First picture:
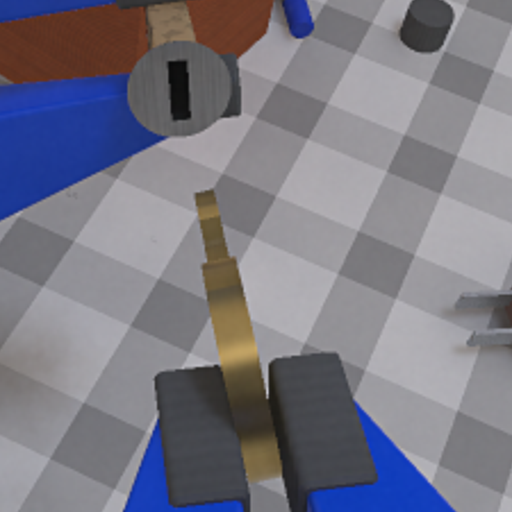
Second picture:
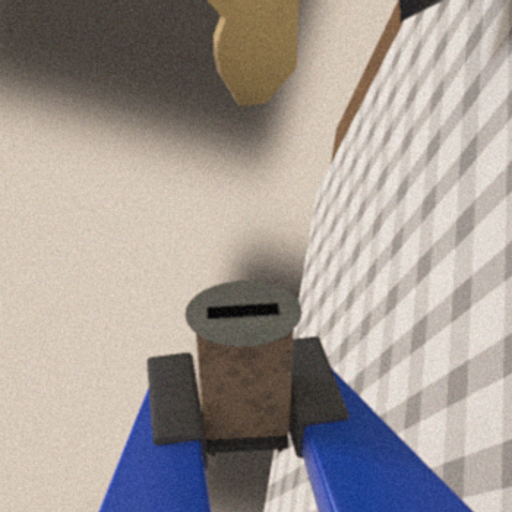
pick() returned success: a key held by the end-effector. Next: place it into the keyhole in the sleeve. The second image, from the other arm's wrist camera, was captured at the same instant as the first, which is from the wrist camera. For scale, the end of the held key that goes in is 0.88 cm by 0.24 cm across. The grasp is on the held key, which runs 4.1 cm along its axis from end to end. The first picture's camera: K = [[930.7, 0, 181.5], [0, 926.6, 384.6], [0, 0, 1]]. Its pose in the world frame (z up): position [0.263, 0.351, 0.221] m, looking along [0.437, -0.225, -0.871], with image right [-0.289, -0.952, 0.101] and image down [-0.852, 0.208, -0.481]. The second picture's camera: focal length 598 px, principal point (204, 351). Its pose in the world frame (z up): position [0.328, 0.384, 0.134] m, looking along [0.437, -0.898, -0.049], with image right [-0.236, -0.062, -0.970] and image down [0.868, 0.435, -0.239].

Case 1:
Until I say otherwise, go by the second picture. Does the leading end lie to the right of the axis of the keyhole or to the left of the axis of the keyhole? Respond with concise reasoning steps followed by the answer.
Leading end at (250, 101), keyhole at (243, 311)
Gap along the axis ≈ 25.2 mm
Pushed straight in, it lands at (251, 308)
Its miss has a component of 8.9 px to the right
Scale that way ≈ 7.88 px/mm
Offset = 8.9 / 7.88 = 1.1 mm
Answer: right
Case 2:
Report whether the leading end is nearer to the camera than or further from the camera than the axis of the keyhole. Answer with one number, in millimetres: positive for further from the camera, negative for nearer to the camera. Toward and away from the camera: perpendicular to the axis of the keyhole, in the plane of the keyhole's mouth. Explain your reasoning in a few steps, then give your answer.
The second picture: leading end at (250, 101), keyhole at (243, 311)
The first picture: leading end at (205, 199), keyhole at (179, 90)
Let g be the gap along the axis, d the offset away from the second picture's camera, and s the offset to the right in the second picture
s ≈ 1.1 mm
In the second picture it looks 21.3 mm out along the axis: 0.83 g + 0.56 d = 21.3
In the first picture it looks 0.4 mm across the axis (right is positive): 0.98 d - 0.2 s = 0.4
Solving: g = 25.2 mm, d = 0.6 mm
Answer: +0.6
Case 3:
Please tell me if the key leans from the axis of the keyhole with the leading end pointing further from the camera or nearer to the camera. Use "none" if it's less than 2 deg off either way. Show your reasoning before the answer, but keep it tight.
If it were straight, the key would be seen about 75° from end-on
It's seen about 75° from end-on
Its tail end leans 75 - 75 = 0°
Answer: none
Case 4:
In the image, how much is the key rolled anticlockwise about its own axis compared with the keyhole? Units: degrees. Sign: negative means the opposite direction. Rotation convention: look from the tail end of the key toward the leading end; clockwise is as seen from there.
+8
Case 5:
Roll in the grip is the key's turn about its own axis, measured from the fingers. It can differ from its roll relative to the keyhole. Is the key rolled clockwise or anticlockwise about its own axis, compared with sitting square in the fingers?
anticlockwise
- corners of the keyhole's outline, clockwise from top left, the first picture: (167, 61), (187, 59), (190, 118), (171, 121)
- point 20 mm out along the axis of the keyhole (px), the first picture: (195, 168)
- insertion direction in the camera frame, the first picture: [-0.11, -0.71, 0.69]
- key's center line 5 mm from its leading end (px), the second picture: (249, 47)
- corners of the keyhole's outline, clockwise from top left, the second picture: (206, 307), (277, 303), (280, 315), (207, 319)
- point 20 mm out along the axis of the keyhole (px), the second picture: (240, 154)
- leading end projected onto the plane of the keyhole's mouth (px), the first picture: (183, 98)
